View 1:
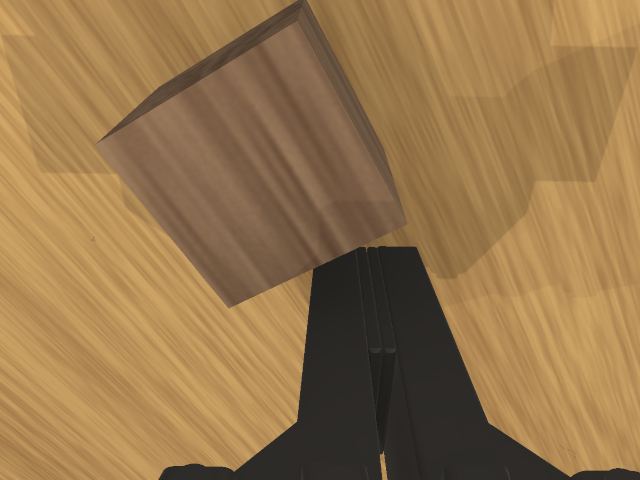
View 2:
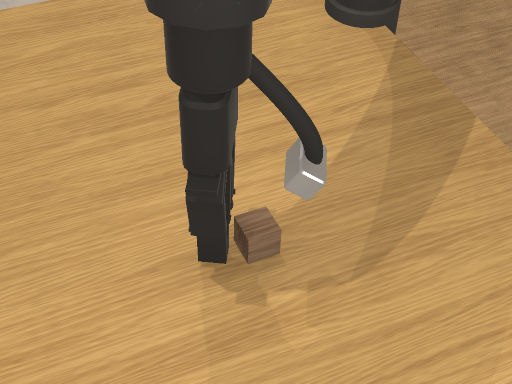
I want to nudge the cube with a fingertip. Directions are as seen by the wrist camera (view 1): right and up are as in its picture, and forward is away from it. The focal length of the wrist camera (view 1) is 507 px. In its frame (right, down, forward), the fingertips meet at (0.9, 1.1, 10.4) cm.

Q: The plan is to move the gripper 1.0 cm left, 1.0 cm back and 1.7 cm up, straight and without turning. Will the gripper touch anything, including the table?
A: Yes

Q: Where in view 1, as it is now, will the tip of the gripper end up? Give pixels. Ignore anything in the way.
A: (315, 207)
